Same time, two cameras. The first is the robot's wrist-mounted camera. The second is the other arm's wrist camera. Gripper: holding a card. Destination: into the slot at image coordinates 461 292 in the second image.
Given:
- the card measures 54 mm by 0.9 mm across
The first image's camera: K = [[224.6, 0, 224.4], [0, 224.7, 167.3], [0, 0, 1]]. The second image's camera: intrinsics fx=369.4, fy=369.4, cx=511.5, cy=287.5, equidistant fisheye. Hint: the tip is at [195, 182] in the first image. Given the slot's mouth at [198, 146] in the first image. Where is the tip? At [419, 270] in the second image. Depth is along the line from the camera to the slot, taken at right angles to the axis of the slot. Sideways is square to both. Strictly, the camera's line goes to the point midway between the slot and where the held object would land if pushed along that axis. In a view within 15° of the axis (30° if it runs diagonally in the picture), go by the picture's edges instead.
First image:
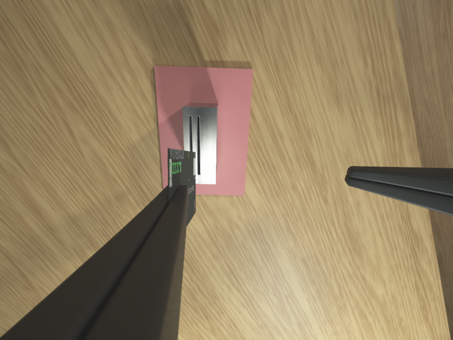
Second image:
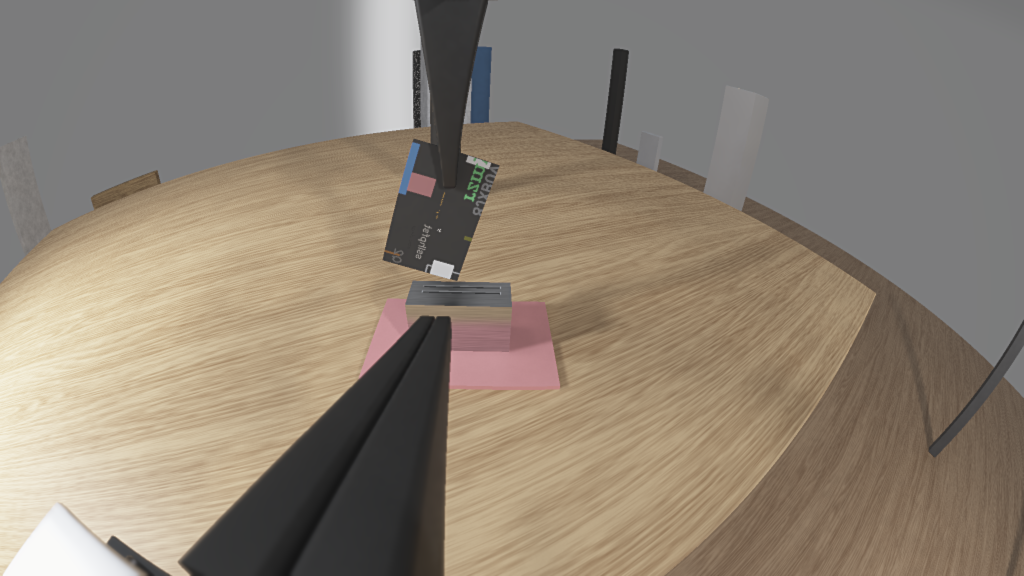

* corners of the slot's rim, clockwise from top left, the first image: [197, 117], [199, 117], [199, 174], [198, 173]
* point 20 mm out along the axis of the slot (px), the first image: [196, 153]
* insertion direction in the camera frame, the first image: [0.00, -0.36, 0.93]
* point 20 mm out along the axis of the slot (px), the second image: [460, 267]
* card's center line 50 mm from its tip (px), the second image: [439, 205]
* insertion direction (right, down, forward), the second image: [-0.05, 0.83, 0.56]
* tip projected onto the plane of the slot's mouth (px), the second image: [421, 290]
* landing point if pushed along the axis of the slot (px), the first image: [197, 175]
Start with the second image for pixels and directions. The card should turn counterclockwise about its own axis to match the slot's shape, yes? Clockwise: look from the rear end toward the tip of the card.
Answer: no
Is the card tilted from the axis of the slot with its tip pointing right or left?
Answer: left
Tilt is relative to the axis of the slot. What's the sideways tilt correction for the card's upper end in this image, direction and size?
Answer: Left, 18°
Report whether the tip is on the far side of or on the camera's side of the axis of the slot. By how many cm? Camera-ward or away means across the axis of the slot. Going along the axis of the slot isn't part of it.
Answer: far side, 0.60 cm
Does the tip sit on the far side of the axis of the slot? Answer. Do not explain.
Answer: yes
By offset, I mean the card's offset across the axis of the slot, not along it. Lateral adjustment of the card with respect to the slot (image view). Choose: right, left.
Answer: Right
